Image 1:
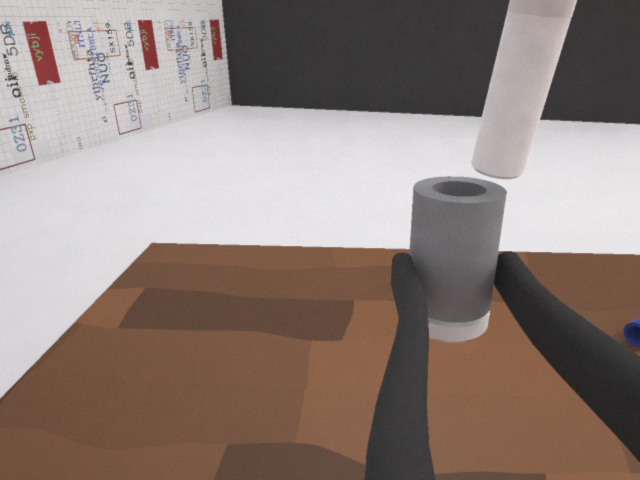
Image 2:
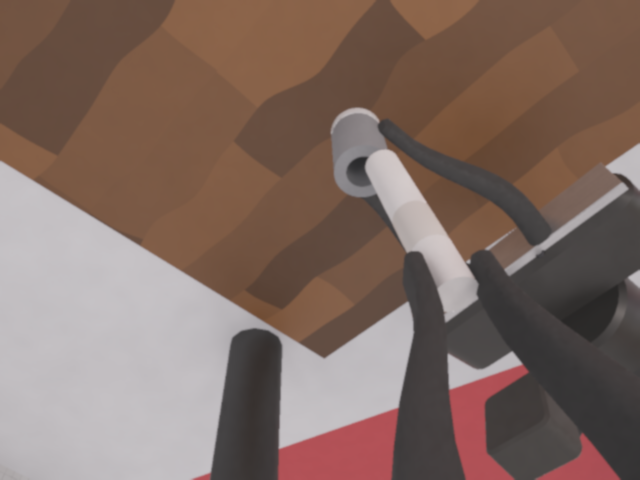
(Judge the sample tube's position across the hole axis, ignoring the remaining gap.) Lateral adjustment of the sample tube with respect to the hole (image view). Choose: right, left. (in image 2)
Left
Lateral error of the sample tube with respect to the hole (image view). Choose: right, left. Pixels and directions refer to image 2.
Right
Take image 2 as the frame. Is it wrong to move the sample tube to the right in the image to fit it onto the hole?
Yes
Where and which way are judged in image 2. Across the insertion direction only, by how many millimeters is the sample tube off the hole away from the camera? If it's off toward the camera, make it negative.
-5 mm
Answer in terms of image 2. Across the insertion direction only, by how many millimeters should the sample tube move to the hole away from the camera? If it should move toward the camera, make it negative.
+5 mm
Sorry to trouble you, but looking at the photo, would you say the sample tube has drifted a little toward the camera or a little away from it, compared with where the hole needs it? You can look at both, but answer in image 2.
toward
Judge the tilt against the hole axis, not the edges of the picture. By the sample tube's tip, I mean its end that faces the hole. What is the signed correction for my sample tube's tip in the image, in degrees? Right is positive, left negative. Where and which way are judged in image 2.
9°
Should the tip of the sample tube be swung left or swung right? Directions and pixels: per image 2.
It should be swung right.
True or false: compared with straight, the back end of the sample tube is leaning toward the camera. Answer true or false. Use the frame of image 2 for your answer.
false
